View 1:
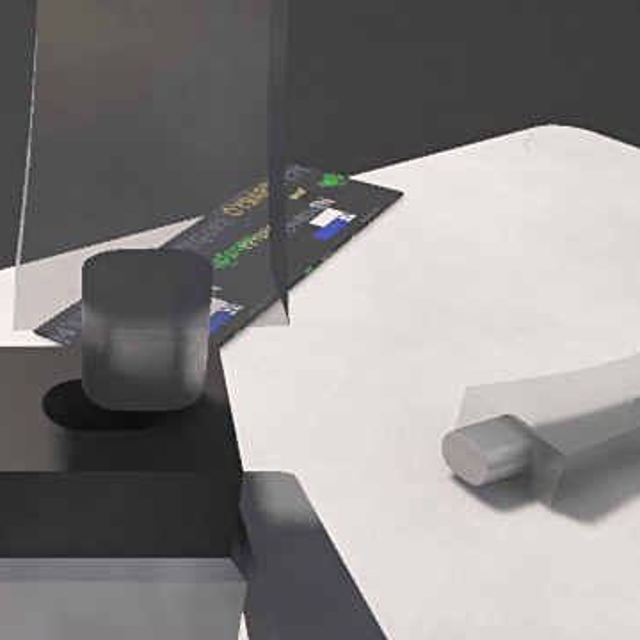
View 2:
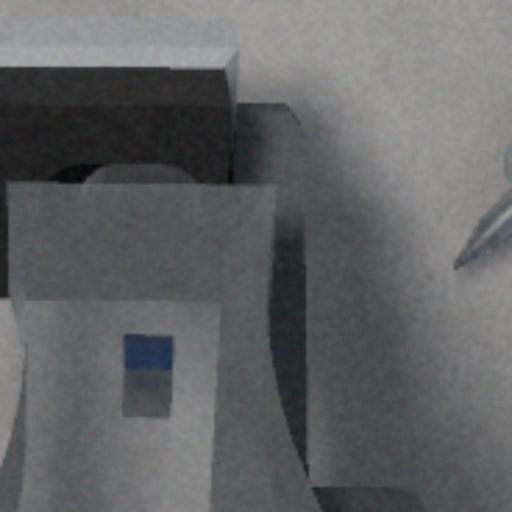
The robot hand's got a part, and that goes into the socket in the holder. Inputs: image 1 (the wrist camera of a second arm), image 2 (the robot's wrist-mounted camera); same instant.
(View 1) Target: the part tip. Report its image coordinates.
x=143, y=388
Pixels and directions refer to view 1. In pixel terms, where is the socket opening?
x=105, y=404
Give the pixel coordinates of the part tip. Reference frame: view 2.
x=139, y=201
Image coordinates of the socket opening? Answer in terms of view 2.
x=101, y=206
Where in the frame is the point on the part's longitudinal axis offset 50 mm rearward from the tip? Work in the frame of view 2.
x=148, y=450
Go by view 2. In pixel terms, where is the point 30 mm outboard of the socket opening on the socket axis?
x=104, y=350
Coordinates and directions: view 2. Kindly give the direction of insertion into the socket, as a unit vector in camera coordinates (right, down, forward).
[0.01, -0.54, 0.84]
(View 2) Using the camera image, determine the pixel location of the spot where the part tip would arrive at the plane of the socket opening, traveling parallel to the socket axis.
x=139, y=196
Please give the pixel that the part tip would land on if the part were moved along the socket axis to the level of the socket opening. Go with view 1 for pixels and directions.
x=142, y=398
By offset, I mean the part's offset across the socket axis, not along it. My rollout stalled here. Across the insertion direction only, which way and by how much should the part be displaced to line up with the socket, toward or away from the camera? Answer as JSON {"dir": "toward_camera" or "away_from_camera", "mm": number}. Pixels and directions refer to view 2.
{"dir": "away_from_camera", "mm": 0.8}
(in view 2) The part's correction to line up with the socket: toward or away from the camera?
Away
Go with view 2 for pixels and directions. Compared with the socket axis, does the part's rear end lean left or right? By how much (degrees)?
Left, 1 deg
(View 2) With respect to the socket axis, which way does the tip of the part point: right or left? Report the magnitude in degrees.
Right, 1 deg
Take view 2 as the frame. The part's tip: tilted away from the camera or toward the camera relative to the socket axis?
Away
